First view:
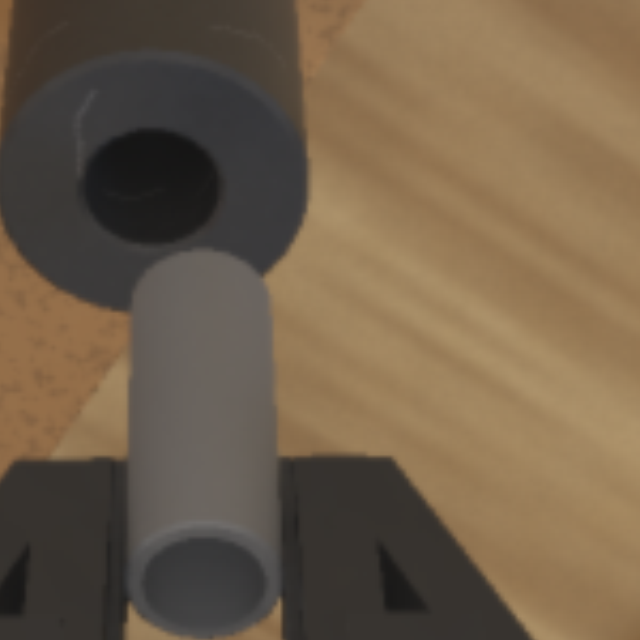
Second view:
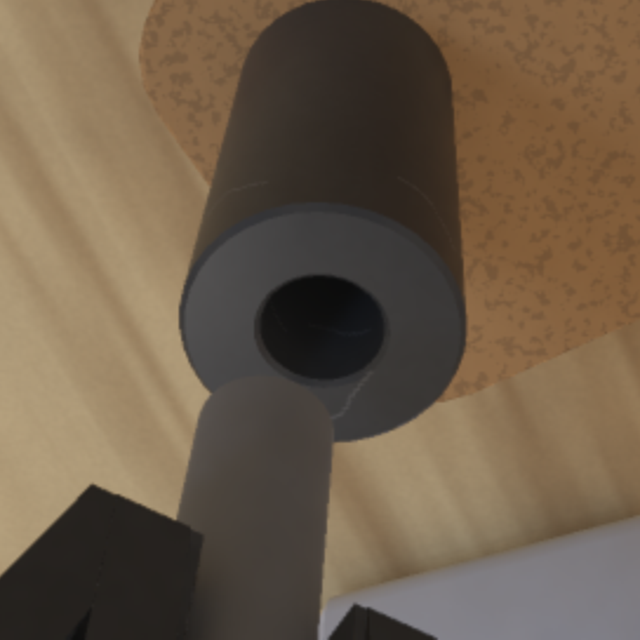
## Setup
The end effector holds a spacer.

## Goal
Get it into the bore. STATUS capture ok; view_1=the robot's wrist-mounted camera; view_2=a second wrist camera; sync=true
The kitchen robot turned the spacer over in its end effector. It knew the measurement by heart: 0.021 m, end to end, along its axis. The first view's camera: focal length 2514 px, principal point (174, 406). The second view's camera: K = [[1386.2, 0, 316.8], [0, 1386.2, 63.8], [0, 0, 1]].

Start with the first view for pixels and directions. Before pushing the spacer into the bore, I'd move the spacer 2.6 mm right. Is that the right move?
Not yet. That move goes the wrong way. Shift the spacer 2.6 mm left. Then guide it straight in.
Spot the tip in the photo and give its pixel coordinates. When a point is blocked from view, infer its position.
(201, 307)
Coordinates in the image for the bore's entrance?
(151, 191)
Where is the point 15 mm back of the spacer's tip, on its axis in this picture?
(203, 500)
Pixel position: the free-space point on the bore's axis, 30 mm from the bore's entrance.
(145, 565)
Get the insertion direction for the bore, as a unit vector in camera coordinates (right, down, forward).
[0.00, -0.62, 0.79]
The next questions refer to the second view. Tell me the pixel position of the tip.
(265, 431)
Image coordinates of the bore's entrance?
(321, 331)
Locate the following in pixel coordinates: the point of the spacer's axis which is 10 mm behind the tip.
(244, 577)
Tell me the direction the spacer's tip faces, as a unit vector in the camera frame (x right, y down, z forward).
[0.06, -0.41, 0.91]
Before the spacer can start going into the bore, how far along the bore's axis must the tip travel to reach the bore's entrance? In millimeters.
10.6 mm
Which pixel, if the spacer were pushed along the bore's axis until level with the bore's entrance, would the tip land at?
(282, 312)
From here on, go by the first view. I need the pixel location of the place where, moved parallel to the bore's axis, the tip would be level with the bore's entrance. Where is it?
(200, 191)
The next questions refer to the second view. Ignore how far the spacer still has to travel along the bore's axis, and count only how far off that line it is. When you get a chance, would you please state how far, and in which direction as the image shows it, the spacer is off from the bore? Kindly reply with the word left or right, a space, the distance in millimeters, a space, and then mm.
left 2.4 mm
